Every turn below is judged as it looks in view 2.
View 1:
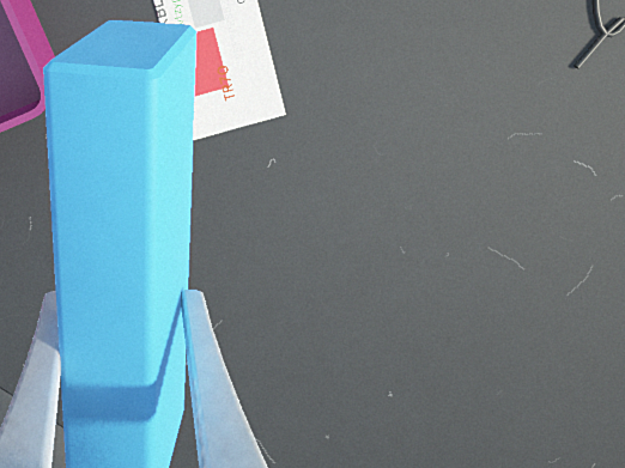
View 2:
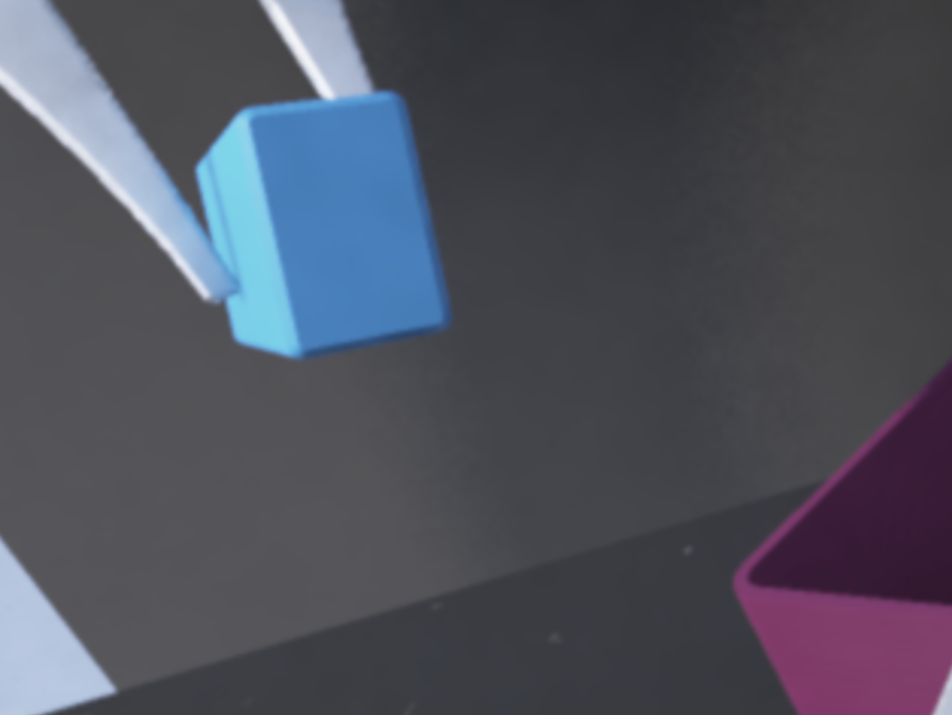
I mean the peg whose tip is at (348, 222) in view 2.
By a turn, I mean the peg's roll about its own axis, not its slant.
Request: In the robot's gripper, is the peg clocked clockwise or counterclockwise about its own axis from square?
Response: Clockwise
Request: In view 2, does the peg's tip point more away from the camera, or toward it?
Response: Toward
